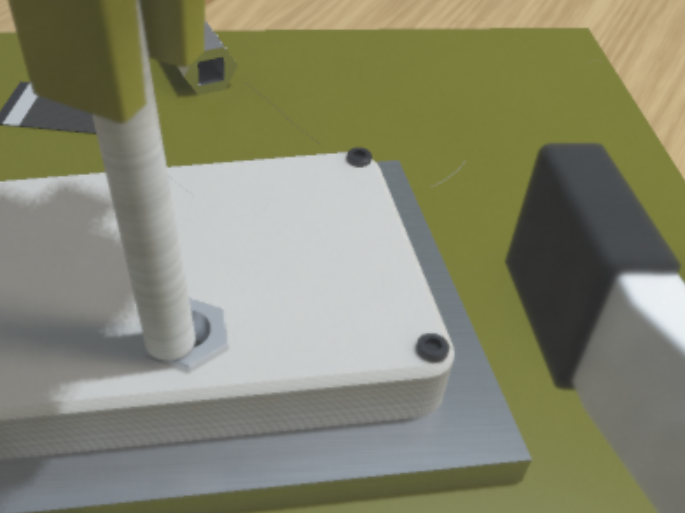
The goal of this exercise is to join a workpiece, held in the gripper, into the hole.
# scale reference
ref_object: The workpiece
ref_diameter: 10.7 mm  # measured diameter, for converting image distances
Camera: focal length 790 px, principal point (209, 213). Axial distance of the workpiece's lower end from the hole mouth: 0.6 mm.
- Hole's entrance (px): (185, 328)
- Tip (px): (170, 340)
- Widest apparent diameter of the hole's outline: 50 px
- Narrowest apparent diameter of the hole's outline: 39 px
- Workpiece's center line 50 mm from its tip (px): (132, 149)
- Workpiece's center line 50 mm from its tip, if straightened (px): (151, 154)
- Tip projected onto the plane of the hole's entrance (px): (170, 342)
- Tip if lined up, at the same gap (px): (185, 327)
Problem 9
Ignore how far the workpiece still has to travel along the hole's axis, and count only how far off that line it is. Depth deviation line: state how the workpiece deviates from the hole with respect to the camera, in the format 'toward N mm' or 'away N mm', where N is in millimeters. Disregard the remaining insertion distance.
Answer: toward 3.3 mm
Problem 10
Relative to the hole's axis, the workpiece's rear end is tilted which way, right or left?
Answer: Left
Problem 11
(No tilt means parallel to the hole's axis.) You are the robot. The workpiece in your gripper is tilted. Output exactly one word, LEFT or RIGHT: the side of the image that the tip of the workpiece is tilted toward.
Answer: RIGHT
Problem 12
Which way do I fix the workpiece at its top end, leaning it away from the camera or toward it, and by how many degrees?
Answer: Toward the camera, 2°
